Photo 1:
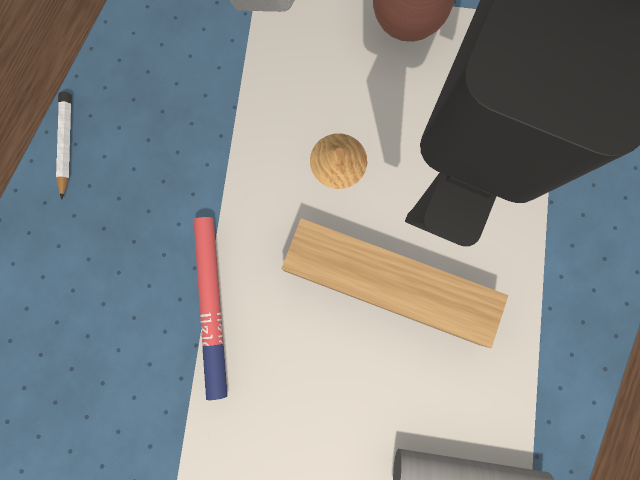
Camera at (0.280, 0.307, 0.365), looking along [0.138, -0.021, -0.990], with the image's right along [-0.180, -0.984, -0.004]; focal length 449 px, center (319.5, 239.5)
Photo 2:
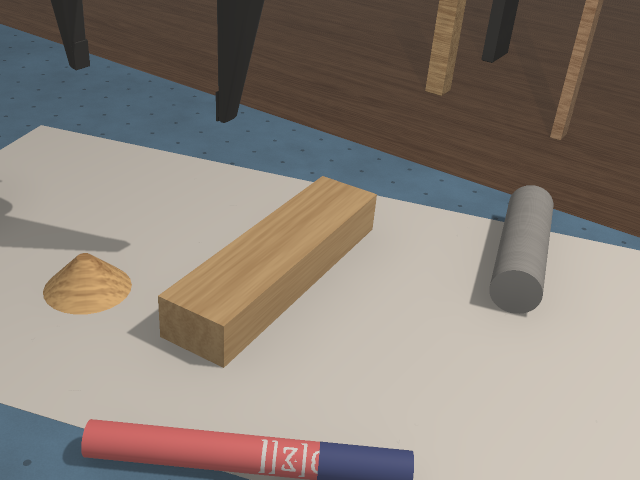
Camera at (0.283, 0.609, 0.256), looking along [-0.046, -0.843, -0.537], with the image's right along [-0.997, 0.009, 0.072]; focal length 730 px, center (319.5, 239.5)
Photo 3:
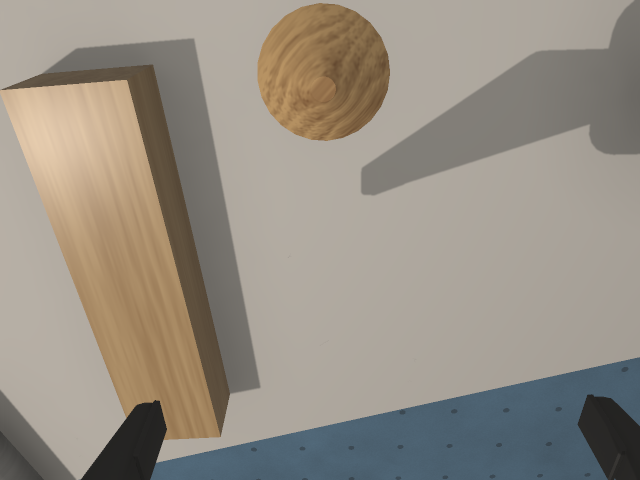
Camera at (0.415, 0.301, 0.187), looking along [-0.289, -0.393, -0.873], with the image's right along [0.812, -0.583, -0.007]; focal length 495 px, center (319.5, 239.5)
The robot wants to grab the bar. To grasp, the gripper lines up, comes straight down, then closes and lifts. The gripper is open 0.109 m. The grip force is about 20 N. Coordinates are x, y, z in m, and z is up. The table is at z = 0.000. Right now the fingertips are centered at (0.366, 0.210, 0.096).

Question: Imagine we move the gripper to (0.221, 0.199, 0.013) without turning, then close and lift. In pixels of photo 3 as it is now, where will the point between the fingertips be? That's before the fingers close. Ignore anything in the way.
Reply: (126, 411)

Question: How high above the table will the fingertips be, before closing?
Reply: 0.013 m

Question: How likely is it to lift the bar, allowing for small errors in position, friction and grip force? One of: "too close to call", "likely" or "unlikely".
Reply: likely

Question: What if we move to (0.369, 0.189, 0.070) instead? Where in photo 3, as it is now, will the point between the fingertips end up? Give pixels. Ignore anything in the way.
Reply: (407, 381)

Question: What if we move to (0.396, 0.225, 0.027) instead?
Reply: (402, 199)

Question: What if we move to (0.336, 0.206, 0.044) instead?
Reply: (297, 341)

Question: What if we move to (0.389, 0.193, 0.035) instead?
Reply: (434, 282)
